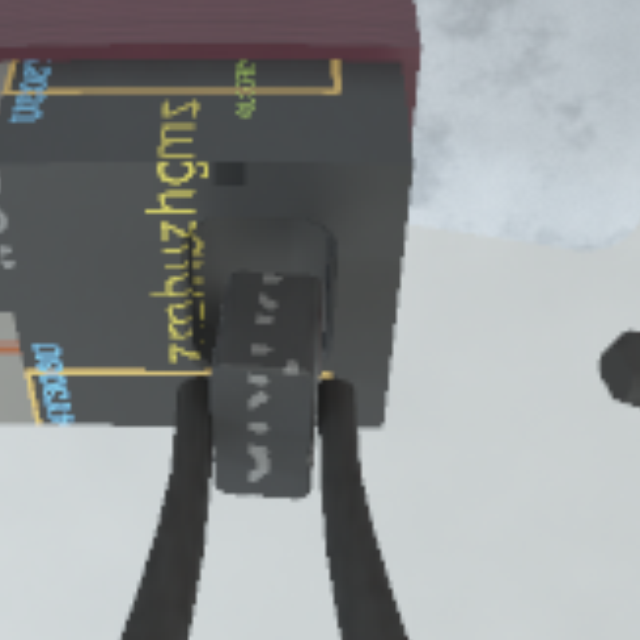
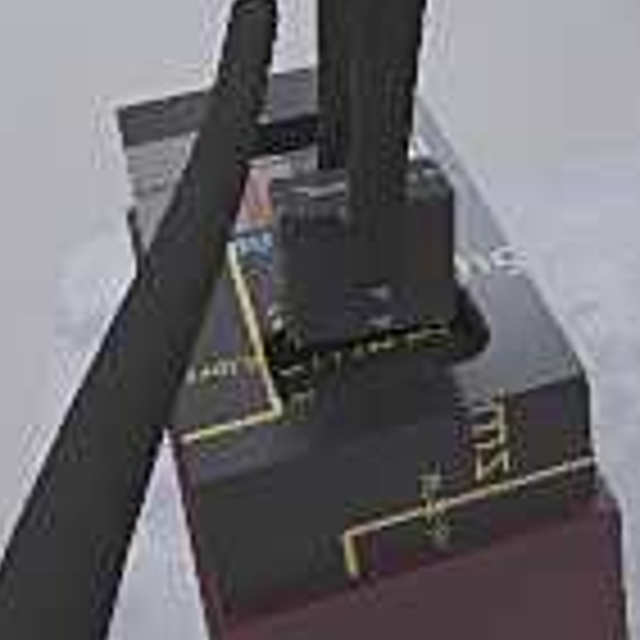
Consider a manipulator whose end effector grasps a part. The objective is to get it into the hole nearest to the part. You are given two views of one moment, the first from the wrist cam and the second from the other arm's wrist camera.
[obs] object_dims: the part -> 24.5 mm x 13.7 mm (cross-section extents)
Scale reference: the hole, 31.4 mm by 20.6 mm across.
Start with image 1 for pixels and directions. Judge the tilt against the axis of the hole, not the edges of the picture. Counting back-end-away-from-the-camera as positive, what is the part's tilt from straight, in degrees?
-6 degrees

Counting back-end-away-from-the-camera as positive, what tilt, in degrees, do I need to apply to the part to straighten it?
6 degrees

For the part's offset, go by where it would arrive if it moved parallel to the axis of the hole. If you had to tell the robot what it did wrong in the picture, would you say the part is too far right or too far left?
I'd say it's too far right.

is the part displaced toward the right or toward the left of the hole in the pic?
toward the right

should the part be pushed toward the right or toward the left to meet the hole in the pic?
toward the left

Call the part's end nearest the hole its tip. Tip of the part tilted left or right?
Right

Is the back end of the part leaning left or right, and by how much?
Left, 5°

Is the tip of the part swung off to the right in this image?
Yes.
